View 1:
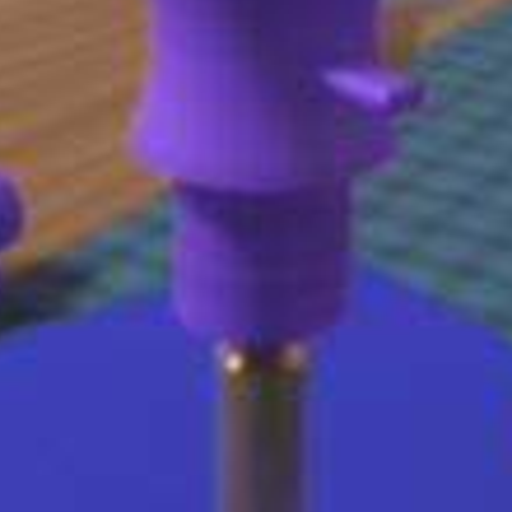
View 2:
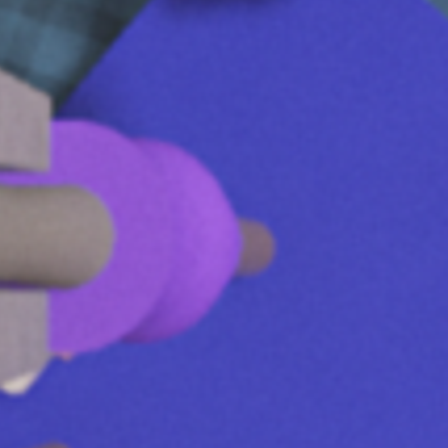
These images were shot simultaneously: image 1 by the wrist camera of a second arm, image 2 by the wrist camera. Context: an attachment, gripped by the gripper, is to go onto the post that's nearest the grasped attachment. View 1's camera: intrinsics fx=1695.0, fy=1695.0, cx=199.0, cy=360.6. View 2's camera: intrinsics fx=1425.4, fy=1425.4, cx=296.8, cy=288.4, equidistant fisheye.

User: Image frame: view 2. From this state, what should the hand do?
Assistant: It's lined up and straight, so push it straight on.
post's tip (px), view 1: [261, 337]
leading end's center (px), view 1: [261, 307]
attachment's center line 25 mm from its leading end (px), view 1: [264, 42]
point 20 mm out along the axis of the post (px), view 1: [263, 133]
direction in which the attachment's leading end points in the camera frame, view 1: [0.01, 0.88, 0.48]
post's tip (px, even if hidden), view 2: [187, 244]
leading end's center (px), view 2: [180, 243]
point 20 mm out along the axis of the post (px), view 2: [133, 240]
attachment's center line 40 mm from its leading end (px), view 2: [53, 236]
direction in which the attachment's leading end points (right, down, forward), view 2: [0.23, -0.01, 0.97]
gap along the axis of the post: 3.1 mm
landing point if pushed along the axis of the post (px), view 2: [187, 244]
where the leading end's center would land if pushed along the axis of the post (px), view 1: [261, 337]
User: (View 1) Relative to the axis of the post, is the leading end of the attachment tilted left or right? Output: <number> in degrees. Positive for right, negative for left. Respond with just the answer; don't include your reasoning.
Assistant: 0.0
